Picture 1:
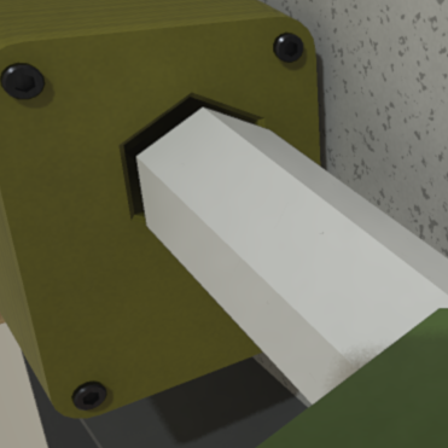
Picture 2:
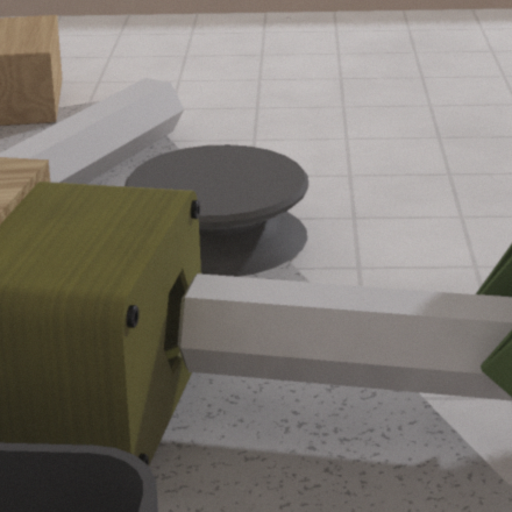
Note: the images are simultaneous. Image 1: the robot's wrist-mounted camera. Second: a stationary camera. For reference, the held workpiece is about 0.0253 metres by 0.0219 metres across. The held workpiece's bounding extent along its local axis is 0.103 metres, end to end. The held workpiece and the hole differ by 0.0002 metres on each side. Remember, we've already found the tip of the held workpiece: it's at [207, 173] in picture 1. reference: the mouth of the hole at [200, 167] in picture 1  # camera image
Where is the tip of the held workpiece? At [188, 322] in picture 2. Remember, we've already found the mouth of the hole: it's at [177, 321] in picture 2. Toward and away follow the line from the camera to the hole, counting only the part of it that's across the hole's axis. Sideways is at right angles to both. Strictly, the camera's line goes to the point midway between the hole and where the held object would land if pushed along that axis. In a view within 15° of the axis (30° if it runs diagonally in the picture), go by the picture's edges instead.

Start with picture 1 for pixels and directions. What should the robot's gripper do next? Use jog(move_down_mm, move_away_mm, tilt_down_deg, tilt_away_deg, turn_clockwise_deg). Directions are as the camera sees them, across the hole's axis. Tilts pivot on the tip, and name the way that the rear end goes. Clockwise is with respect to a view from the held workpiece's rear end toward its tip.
jog(0.0, 0.0, 0, 0, 0)
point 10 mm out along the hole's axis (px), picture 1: [225, 189]
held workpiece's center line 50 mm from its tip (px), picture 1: [363, 310]
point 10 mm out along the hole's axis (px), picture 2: [215, 324]
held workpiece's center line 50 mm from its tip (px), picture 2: [379, 337]
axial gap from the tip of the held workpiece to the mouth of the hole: 2.9 mm
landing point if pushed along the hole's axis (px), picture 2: [177, 321]
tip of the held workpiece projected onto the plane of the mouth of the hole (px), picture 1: [200, 167]
